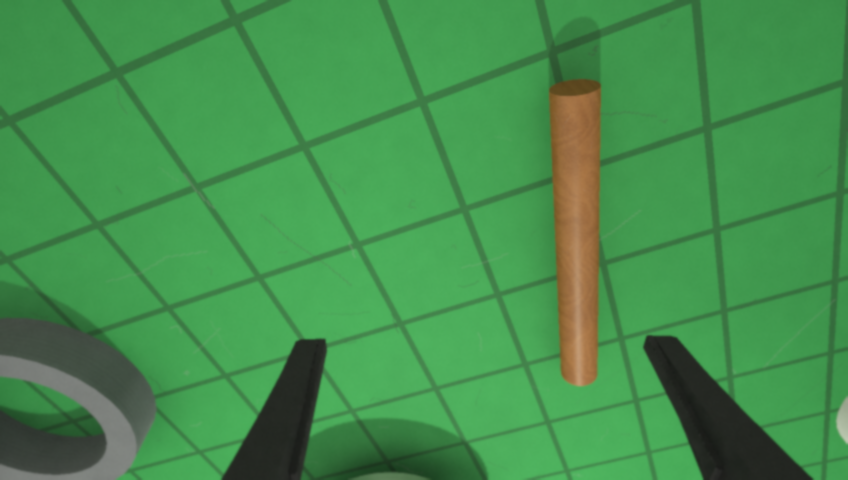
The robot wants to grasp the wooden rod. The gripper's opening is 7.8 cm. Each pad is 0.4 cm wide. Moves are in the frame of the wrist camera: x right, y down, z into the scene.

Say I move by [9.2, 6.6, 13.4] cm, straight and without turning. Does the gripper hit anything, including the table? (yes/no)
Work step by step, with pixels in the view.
Path of the gripper's tip: [485, 342] to [636, 421]
Height above the table: 9.9 cm to 2.3 cm
Nothing is in the way.
Answer: no

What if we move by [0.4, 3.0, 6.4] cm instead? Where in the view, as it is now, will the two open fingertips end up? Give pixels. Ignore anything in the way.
[368, 391] and [580, 389]

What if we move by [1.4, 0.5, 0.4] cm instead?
[383, 358] and [692, 355]

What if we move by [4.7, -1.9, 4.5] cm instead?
[493, 260] and [727, 258]

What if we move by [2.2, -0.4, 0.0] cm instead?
[418, 327] and [735, 324]

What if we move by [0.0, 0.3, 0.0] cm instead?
[326, 354] and [643, 351]

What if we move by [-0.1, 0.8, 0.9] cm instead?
[330, 365] and [626, 362]

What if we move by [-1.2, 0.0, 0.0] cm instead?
[278, 343] and [595, 340]
